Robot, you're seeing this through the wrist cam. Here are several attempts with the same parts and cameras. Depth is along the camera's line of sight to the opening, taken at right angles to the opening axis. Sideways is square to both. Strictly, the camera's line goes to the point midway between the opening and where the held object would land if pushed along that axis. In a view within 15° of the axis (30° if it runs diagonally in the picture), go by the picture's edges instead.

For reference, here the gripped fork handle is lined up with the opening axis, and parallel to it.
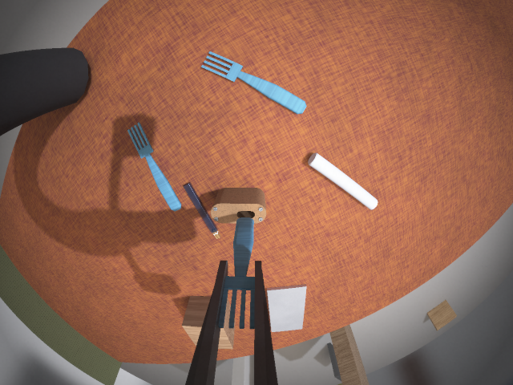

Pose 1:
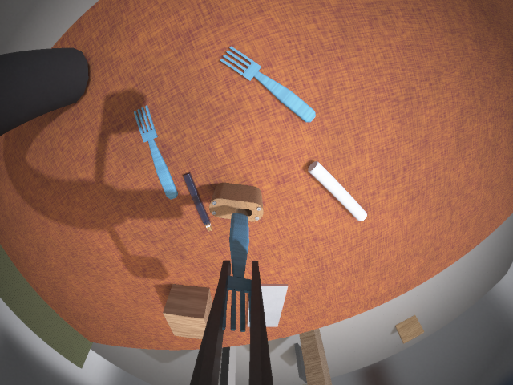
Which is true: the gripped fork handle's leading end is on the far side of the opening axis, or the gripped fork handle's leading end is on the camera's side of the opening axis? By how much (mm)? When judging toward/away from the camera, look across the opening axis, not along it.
camera's side, 5 mm
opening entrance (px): (243, 212)
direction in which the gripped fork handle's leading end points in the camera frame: [-0.05, -0.46, 0.89]

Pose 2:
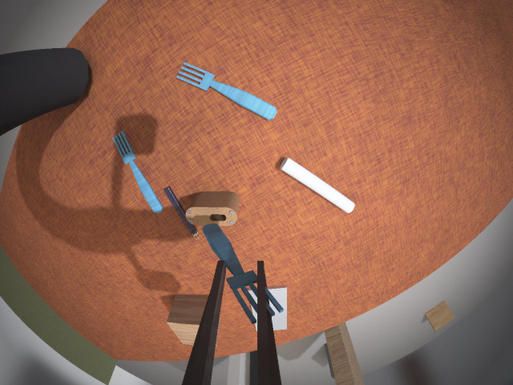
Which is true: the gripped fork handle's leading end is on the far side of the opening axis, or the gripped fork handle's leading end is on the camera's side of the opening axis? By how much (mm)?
camera's side, 1 mm
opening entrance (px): (217, 217)
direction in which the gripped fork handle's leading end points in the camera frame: [-0.44, -0.30, 0.85]

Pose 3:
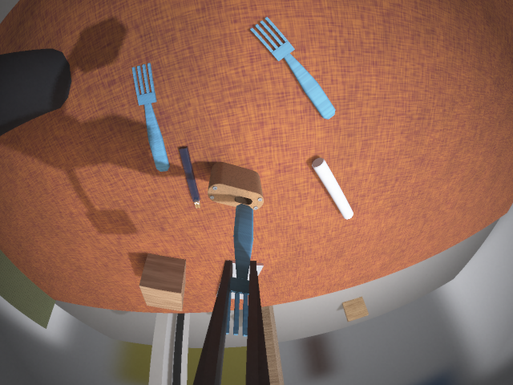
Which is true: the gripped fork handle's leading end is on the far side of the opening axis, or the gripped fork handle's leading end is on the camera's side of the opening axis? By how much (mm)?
camera's side, 2 mm
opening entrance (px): (243, 200)
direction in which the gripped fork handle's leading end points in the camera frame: [-0.01, -0.59, 0.81]

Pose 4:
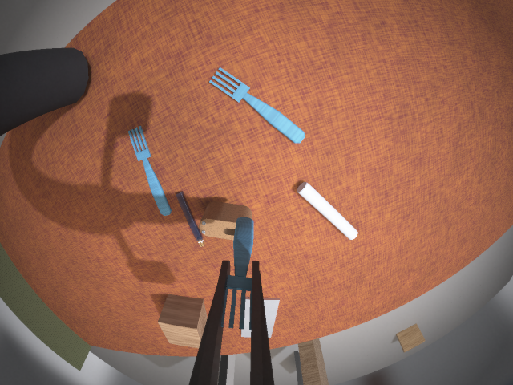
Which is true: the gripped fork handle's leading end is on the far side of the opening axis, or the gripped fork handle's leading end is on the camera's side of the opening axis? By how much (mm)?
camera's side, 24 mm
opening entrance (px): (231, 232)
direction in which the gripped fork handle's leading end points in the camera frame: [0.00, -0.40, 0.92]

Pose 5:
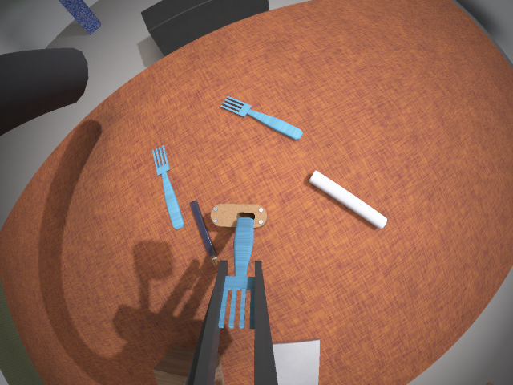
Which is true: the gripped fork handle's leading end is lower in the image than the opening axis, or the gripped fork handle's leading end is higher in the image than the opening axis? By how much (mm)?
lower, 2 mm
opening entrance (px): (245, 216)
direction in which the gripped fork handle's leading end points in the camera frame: [0.00, -0.40, 0.92]

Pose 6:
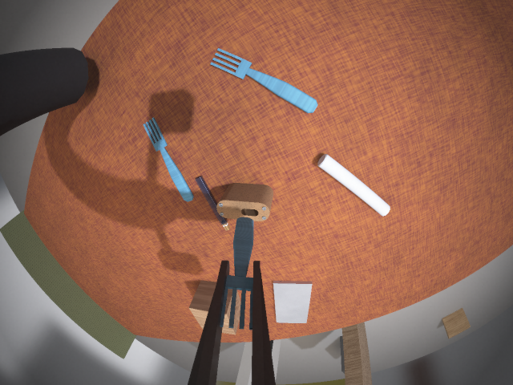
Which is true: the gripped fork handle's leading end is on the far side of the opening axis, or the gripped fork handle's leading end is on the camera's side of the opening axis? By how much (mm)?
camera's side, 1 mm
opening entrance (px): (249, 212)
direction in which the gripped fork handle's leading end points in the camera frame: [0.00, -0.40, 0.92]
